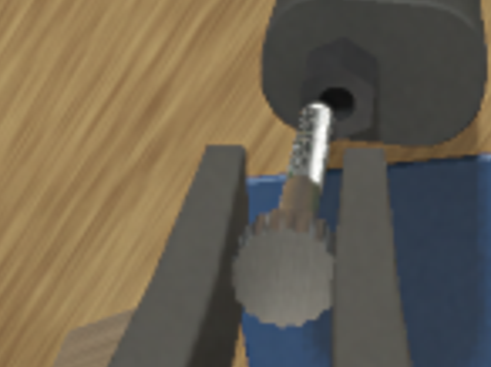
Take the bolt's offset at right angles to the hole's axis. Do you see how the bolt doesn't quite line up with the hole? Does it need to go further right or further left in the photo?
It needs to go further right.

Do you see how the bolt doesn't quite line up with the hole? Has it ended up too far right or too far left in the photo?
It's ended up too far left.

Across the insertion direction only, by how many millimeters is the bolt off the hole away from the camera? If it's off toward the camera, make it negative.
+1.9 mm

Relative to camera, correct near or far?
Near

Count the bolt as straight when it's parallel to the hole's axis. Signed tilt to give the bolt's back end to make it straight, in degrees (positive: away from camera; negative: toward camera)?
+2°

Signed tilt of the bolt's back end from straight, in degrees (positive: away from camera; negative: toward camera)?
-2°
